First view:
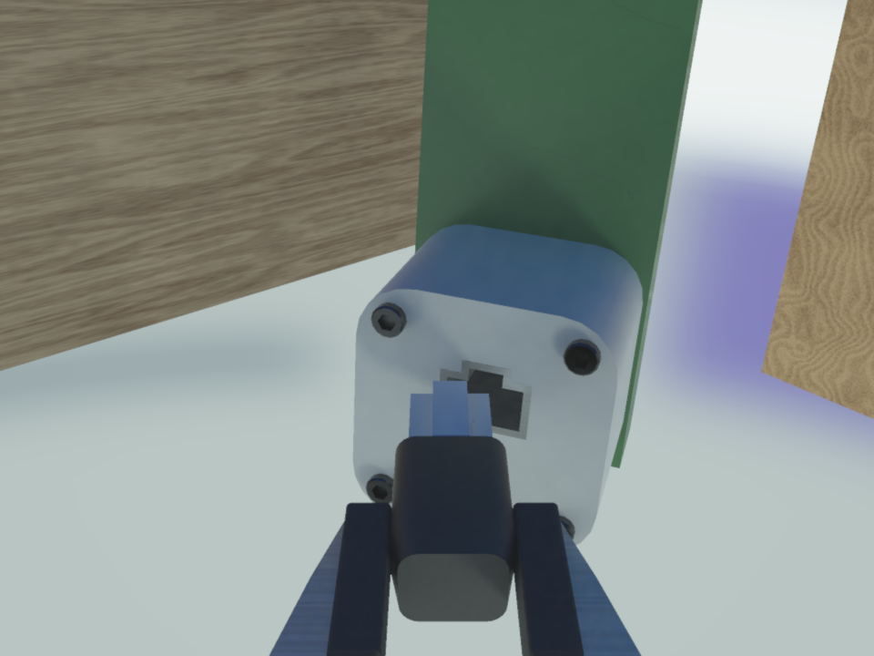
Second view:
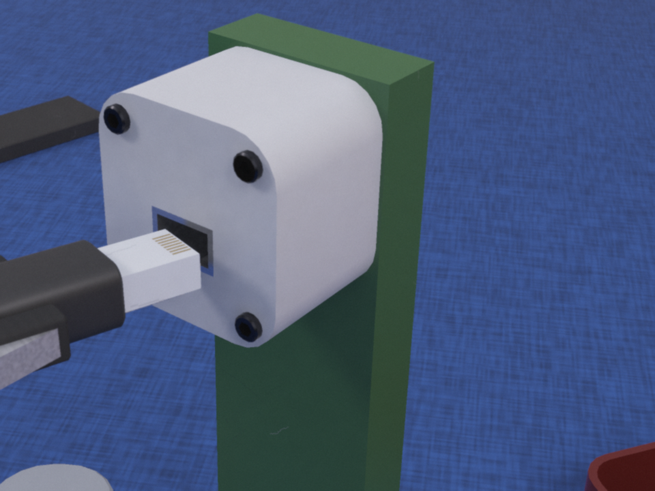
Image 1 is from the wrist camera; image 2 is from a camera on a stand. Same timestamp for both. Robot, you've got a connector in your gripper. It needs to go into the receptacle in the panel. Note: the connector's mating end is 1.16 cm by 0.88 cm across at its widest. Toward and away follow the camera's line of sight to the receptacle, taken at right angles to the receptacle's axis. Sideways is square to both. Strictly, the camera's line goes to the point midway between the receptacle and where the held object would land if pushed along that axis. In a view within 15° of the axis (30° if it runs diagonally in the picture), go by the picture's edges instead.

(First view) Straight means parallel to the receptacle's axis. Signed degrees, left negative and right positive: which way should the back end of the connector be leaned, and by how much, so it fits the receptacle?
-17°

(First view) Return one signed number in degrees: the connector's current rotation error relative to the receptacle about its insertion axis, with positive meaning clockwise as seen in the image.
-3

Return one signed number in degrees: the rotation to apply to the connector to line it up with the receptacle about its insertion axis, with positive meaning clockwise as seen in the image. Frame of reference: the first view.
3

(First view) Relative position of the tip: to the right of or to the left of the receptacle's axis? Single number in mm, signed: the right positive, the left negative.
-3.9

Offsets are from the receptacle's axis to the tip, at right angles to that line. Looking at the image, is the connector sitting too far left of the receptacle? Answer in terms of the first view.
Yes
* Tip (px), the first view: [449, 411]
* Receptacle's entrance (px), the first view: [483, 404]
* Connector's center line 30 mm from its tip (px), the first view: [452, 541]
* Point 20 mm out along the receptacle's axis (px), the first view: [444, 474]
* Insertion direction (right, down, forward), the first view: [0.30, -0.40, 0.86]
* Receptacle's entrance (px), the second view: [182, 240]
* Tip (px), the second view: [183, 257]
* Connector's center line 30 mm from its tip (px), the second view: [18, 307]
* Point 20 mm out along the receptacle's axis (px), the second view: [99, 287]
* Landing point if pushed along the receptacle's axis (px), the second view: [200, 248]
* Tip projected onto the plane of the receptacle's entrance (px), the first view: [457, 398]

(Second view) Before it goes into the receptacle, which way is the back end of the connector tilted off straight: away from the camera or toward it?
The back end is tilted 13° away from the camera.

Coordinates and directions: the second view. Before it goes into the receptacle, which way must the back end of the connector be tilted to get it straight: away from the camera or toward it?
The back end must be tilted 13° toward the camera.
